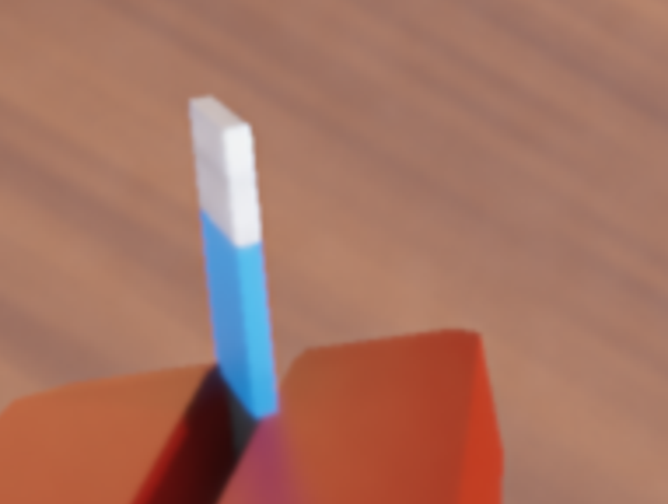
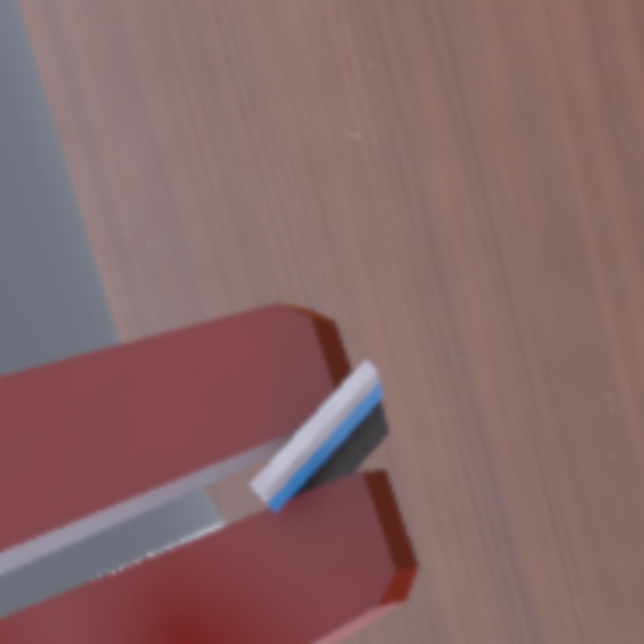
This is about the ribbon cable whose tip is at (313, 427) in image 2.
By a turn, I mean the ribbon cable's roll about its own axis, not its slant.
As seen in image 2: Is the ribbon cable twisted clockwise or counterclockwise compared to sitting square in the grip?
Counterclockwise
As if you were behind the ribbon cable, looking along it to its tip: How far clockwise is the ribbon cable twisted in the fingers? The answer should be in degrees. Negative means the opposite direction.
27
